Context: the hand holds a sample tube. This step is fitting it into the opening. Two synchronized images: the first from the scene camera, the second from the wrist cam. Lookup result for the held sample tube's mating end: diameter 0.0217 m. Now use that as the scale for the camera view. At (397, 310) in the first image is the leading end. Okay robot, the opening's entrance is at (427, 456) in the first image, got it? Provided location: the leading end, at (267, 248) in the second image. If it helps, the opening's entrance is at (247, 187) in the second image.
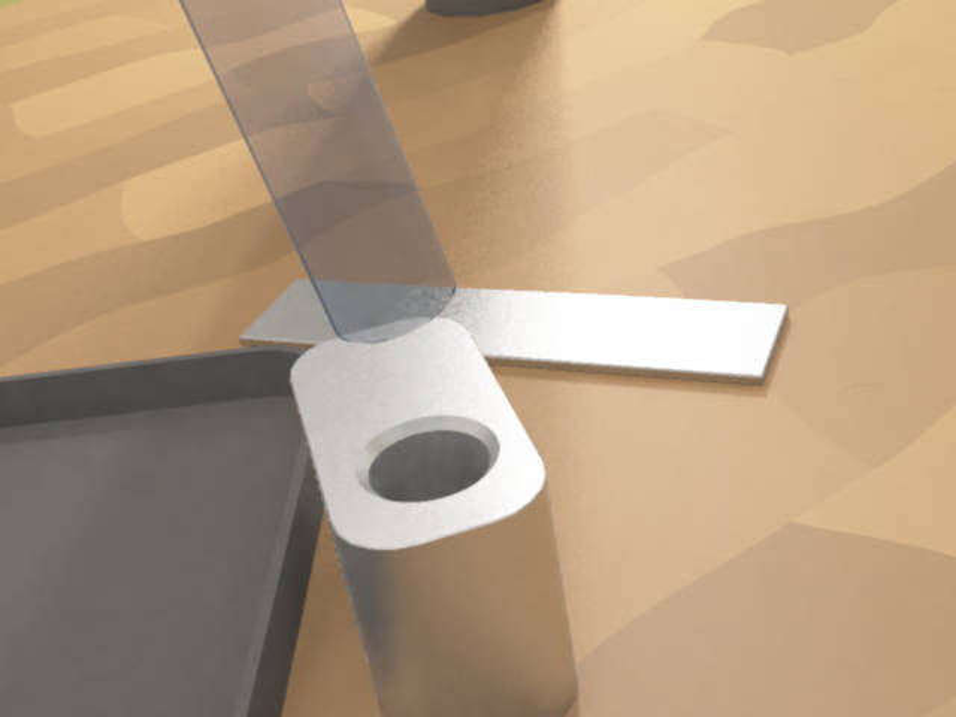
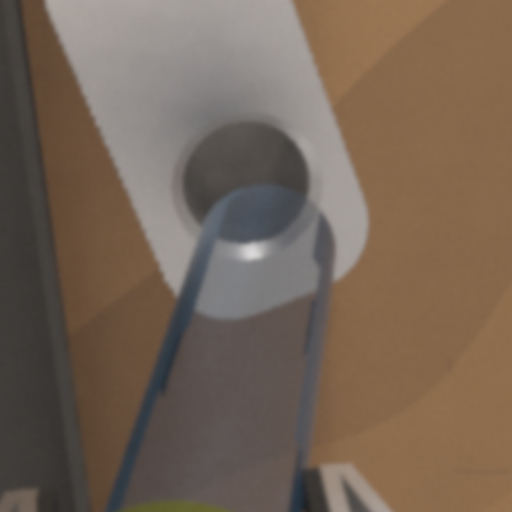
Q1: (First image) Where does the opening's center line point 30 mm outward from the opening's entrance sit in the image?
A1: (396, 310)

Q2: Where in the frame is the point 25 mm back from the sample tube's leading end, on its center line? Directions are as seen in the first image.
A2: (338, 176)

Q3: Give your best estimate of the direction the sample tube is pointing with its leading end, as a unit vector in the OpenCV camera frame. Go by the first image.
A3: [0.33, 0.81, 0.48]

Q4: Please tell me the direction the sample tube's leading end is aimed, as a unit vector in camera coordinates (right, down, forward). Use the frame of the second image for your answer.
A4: [0.08, -0.47, 0.88]

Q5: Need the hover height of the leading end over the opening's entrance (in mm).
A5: 30

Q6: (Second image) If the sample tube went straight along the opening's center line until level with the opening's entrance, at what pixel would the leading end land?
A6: (248, 188)

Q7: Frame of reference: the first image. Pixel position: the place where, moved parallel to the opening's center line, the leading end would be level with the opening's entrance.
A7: (428, 457)

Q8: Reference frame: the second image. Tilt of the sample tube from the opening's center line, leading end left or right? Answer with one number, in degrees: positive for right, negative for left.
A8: 11

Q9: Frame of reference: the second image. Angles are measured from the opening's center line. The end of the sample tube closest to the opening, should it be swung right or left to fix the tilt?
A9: It should be swung left.

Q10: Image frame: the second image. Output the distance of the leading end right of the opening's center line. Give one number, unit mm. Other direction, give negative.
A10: 0
